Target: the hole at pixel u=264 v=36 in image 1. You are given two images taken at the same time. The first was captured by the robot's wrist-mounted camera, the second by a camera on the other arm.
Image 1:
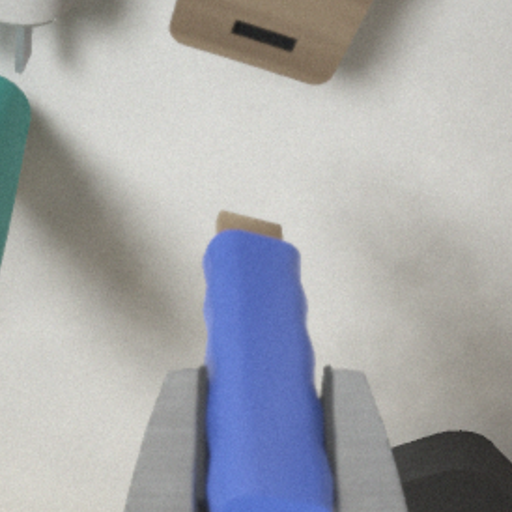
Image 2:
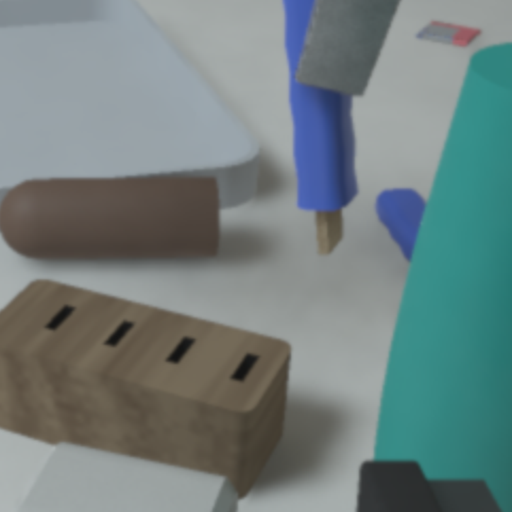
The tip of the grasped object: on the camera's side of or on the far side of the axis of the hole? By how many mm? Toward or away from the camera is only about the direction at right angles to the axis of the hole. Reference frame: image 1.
14.1 mm to the far side

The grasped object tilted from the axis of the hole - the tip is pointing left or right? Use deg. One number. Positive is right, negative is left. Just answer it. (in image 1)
-6.6

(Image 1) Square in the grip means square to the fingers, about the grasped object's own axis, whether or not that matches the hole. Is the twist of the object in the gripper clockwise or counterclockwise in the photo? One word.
clockwise

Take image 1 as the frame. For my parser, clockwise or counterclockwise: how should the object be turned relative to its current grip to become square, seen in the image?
counterclockwise

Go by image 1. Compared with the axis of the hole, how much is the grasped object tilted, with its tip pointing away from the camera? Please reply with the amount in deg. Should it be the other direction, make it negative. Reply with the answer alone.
9.7

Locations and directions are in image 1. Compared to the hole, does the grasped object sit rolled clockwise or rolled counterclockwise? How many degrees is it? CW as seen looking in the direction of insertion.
0.3° clockwise

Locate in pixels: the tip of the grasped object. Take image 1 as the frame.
x=248, y=222

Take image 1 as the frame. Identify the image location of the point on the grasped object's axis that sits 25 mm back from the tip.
x=257, y=335

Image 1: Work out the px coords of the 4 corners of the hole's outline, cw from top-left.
x=235, y=19, x=298, y=39, x=291, y=52, x=230, y=33

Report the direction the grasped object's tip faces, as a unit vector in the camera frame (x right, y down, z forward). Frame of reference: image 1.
[-0.06, -0.77, 0.63]

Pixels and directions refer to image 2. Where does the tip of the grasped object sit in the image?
x=331, y=246

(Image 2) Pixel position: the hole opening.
x=245, y=367

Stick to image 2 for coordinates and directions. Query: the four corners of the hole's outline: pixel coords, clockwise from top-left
x=247, y=352, x=260, y=356, x=242, y=382, x=229, y=378

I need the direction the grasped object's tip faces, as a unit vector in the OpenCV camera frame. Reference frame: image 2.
[0.13, 0.92, 0.36]

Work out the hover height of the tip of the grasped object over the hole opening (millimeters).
29.1

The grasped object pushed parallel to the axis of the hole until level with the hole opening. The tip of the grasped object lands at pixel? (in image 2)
x=316, y=372

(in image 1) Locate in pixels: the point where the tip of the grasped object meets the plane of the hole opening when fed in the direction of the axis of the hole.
x=262, y=104

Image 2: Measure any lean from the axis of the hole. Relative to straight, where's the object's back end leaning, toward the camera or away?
It's leaning away from the camera.

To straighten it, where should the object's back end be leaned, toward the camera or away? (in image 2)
It should be leaned toward the camera.
